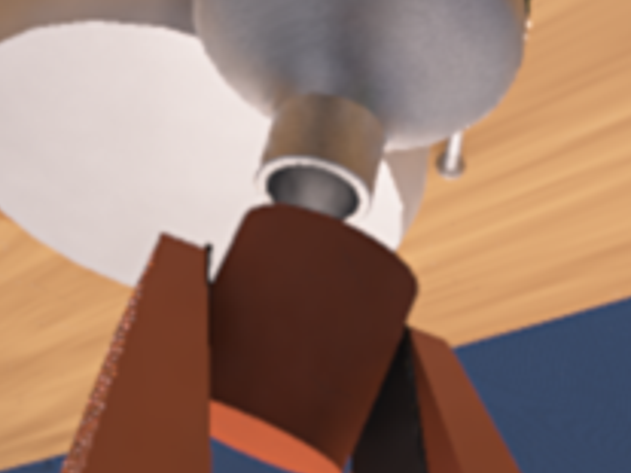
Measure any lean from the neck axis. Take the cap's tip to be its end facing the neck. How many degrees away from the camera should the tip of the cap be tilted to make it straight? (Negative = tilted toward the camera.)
10°
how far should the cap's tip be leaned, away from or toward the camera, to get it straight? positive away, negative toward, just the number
+10°
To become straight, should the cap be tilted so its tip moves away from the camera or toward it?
It should be tilted so its tip moves away from the camera.
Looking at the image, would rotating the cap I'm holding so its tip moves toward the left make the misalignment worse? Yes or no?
No
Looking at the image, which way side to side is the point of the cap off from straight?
Right
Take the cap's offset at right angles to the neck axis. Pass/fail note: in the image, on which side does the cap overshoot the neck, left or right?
Right
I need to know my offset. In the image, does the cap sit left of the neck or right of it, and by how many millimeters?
Right of it, 4 mm
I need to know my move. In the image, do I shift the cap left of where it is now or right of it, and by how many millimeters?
Left of it, 4 mm
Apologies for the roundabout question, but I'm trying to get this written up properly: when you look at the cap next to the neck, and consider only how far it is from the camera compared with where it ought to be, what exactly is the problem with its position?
It's too close to the camera
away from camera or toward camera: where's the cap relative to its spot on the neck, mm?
toward camera, 11 mm
